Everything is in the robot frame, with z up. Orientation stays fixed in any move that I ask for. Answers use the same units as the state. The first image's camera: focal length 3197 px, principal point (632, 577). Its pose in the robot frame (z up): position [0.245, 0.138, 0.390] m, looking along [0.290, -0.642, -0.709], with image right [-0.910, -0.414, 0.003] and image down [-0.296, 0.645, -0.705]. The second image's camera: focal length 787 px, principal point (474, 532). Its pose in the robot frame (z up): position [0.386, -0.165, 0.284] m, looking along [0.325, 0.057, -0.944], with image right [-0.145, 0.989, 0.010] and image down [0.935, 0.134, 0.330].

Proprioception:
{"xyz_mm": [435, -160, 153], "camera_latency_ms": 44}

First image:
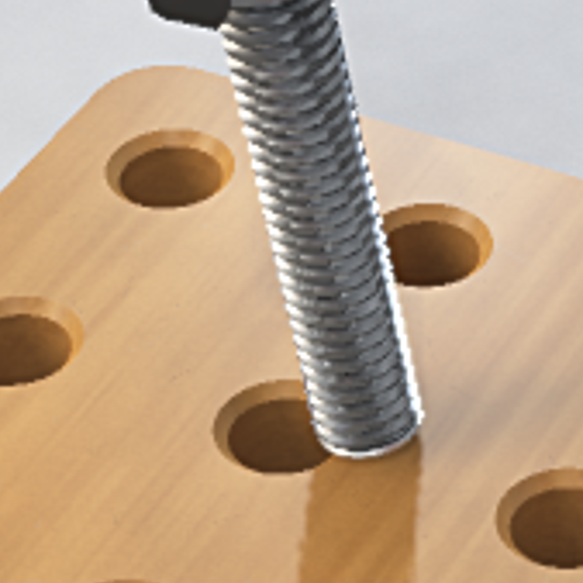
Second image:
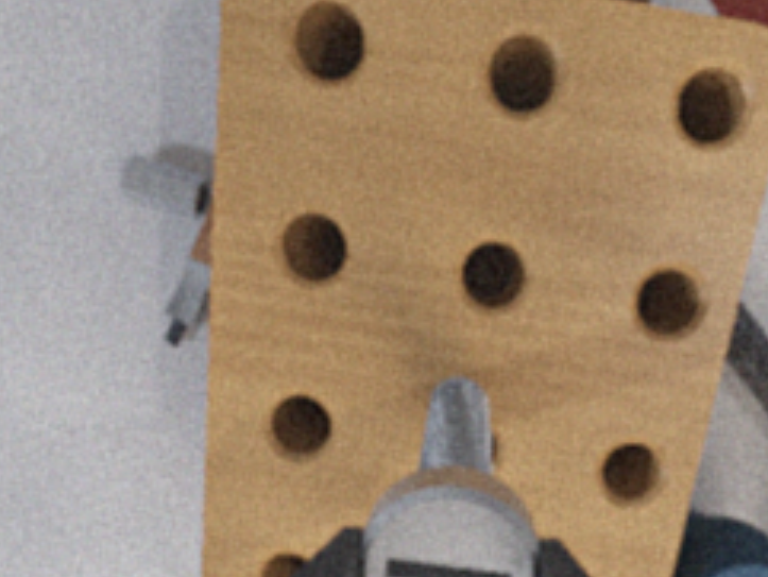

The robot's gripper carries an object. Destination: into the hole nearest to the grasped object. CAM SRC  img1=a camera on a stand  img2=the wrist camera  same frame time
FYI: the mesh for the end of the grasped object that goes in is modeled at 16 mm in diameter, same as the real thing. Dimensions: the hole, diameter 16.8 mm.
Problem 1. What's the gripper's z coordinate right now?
153
